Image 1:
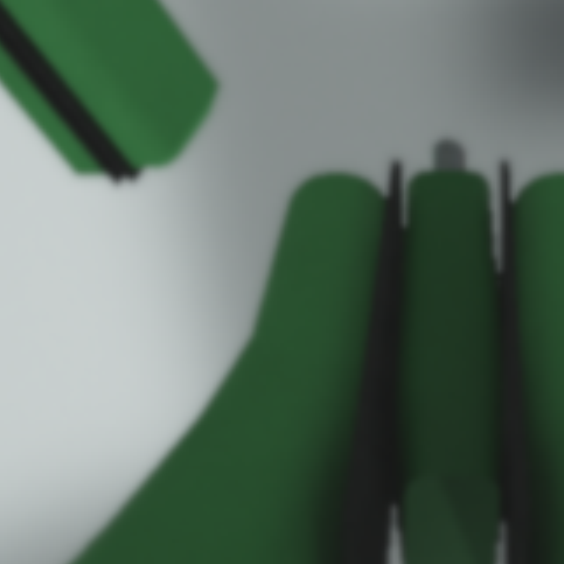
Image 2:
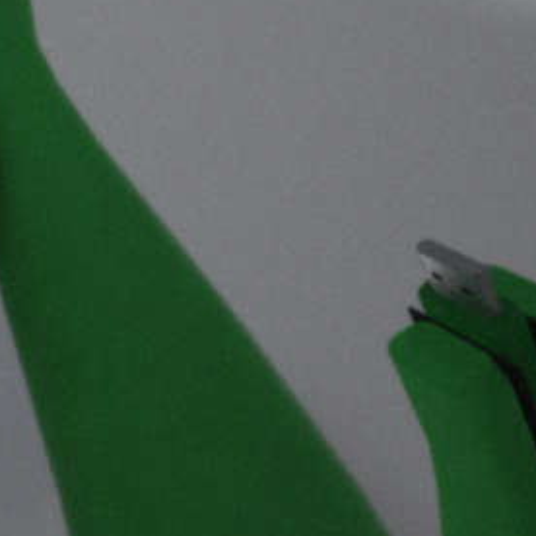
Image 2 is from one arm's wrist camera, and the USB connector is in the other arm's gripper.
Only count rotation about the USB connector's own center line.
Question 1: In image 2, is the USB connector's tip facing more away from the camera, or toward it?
toward
